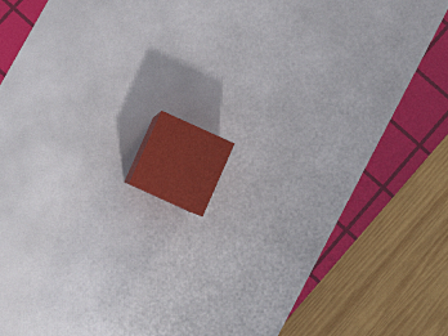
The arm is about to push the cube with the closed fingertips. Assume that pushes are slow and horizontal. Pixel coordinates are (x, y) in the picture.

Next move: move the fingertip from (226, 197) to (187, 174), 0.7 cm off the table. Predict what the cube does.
It slides along with almost no turn.
